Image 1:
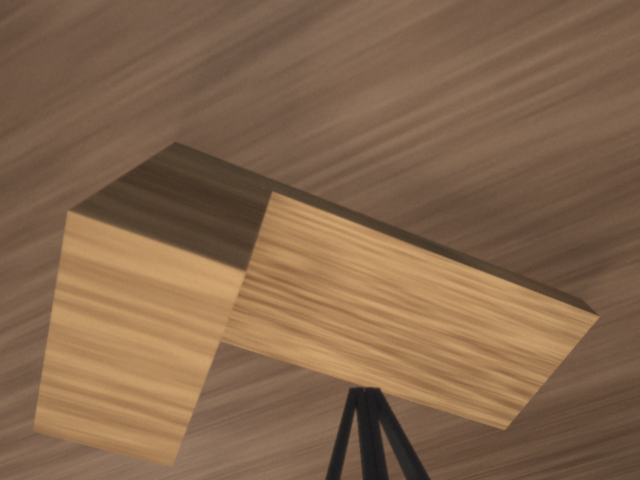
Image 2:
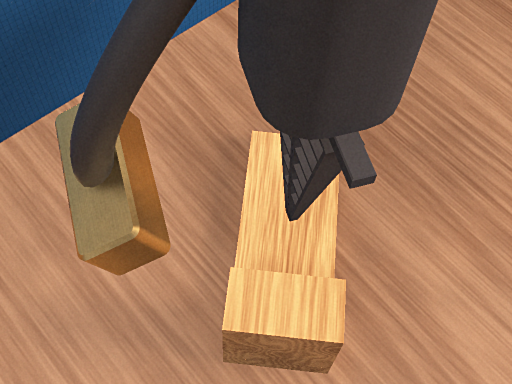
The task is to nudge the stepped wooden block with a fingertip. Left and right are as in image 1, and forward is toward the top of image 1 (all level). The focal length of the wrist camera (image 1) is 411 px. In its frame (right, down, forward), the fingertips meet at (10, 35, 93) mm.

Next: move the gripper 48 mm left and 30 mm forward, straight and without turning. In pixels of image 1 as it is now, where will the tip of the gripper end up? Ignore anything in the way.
(126, 278)

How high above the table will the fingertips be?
44 mm

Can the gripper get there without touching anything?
No.

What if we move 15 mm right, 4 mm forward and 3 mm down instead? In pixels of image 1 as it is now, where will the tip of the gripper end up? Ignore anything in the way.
(429, 372)

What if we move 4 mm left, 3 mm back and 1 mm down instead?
(347, 399)

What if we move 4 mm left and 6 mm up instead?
(348, 414)

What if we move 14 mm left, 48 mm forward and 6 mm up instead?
(295, 204)

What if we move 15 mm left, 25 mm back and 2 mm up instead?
(302, 474)
